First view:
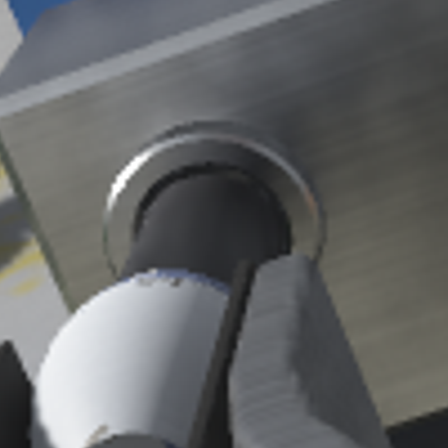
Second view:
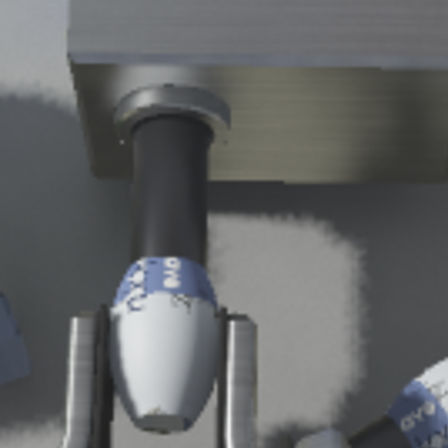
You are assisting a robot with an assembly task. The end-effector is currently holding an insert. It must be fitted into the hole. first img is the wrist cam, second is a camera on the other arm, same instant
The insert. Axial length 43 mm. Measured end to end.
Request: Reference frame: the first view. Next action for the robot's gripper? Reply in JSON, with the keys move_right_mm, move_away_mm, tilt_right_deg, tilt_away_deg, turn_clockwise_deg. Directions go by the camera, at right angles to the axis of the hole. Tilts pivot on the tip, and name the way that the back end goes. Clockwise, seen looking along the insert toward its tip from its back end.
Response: {"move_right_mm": 0.0, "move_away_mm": -0.1, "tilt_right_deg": 0, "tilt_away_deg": 0, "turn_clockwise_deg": 0}
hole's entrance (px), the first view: x=212, y=239
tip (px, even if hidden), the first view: x=211, y=241
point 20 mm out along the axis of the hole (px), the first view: x=179, y=342
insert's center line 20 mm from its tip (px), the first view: x=181, y=344
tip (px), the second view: x=172, y=136
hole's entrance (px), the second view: x=172, y=134
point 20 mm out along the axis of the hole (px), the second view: x=167, y=266
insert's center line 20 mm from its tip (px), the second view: x=168, y=267
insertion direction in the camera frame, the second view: [0.02, -0.95, 0.30]
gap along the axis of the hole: 0.0002 m
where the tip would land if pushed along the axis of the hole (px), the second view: x=172, y=134
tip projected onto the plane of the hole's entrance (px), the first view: x=211, y=240
